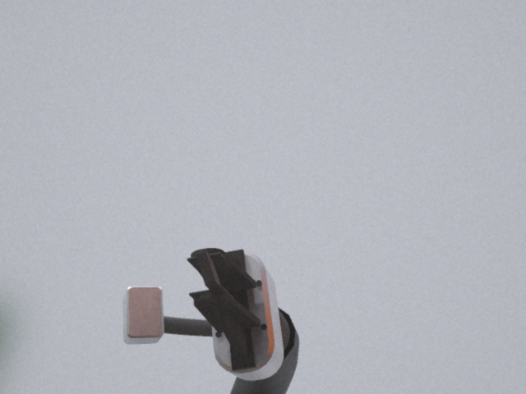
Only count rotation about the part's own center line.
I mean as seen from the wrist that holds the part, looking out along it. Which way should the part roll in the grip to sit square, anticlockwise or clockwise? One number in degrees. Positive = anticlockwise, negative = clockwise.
13
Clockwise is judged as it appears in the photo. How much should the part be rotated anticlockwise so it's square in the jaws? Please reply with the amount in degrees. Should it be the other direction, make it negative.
-13
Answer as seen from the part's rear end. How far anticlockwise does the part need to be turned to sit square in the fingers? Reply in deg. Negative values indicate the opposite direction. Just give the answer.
13
